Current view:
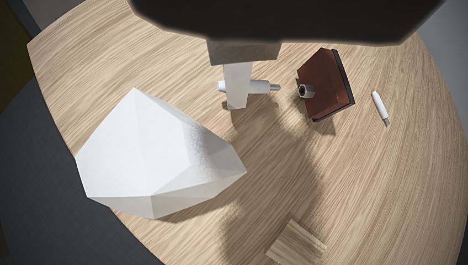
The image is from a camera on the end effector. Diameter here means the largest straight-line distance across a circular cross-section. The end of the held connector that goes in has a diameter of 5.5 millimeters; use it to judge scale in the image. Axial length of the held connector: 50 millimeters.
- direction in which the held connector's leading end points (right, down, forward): [0.96, -0.06, 0.28]
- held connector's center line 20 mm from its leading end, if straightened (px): (256, 86)
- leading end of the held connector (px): (279, 87)
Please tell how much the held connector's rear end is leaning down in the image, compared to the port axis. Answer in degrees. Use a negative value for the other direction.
0.0
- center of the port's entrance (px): (302, 90)
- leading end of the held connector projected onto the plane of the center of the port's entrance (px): (301, 88)
